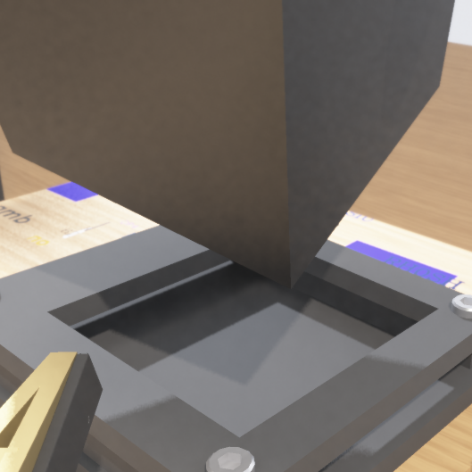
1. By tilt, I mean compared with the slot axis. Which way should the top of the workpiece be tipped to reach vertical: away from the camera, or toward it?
away
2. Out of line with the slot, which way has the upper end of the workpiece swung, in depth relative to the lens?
Toward the lens
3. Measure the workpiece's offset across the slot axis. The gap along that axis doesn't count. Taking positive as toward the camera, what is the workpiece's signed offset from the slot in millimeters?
-1 mm
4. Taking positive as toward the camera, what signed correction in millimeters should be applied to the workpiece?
+1 mm
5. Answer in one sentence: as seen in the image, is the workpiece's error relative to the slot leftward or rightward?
Its error is leftward.
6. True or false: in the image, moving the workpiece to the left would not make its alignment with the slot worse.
False
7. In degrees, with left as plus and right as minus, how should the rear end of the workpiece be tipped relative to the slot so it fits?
-3°
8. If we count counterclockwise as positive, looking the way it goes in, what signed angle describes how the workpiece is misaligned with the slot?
13°
